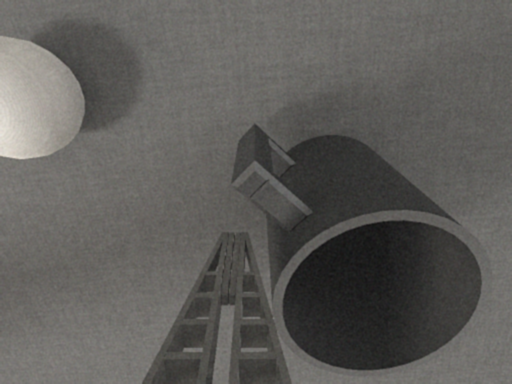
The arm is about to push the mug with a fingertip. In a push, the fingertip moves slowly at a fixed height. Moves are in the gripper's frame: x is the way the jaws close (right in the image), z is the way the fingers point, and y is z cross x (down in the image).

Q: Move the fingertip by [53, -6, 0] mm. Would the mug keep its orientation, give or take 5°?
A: No

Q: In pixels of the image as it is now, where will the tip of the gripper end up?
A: [371, 225]

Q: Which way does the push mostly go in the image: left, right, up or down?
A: right

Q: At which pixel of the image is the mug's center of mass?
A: [334, 221]

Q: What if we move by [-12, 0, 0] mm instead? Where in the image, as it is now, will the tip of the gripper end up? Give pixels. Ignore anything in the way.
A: [204, 237]

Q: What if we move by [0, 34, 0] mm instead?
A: [237, 302]

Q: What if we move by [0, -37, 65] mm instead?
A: [240, 112]

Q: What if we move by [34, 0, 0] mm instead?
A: [322, 237]
